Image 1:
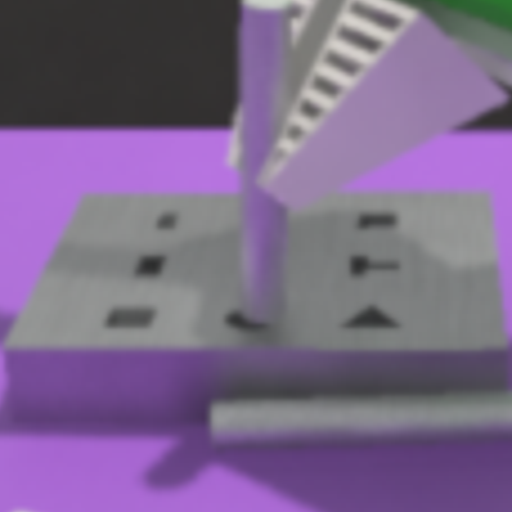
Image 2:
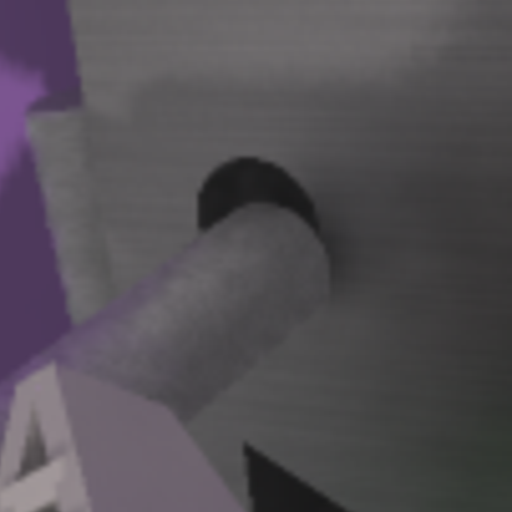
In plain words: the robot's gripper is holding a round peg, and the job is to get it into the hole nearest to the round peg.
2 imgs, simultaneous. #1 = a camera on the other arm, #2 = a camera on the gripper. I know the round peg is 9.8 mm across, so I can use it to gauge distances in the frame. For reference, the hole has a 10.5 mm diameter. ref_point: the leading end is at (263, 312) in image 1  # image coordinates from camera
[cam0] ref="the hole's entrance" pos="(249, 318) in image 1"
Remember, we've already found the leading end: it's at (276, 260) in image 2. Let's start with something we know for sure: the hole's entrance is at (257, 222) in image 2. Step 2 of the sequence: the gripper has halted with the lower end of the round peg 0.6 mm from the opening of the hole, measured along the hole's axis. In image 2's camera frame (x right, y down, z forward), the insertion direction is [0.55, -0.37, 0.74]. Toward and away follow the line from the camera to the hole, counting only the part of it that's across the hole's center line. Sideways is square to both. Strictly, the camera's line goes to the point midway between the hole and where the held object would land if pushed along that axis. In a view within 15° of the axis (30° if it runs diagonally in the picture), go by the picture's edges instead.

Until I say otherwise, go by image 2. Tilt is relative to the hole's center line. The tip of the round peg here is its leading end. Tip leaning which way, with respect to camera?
Toward the camera.
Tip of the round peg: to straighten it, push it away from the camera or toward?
Away
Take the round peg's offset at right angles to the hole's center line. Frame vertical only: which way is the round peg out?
Toward the bottom
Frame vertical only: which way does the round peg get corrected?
Toward the top
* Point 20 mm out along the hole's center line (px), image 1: (245, 230)
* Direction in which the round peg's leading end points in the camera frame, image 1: [-0.03, 0.88, 0.47]
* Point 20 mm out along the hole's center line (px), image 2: (123, 325)
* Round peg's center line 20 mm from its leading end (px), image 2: (125, 381)
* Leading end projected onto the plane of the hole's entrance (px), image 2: (280, 257)
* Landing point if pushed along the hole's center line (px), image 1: (263, 315)
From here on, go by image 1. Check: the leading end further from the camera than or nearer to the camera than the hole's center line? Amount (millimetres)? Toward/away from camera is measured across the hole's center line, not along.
Further, 1.3 mm
